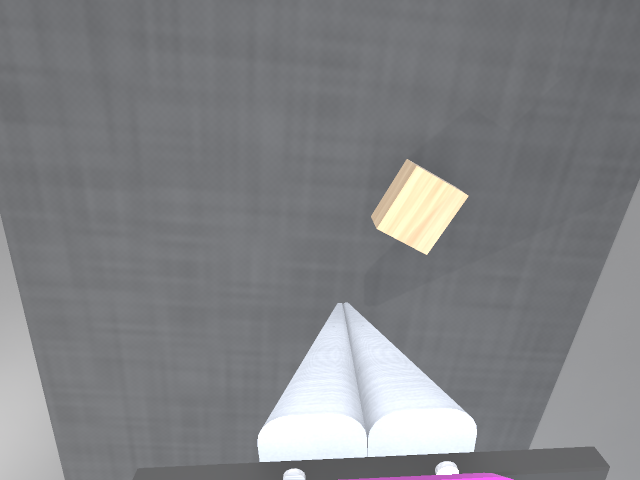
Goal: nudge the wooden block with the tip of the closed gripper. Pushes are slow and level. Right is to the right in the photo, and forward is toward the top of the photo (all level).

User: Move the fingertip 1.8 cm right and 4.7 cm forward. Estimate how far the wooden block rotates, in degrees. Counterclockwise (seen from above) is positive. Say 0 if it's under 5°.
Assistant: -39
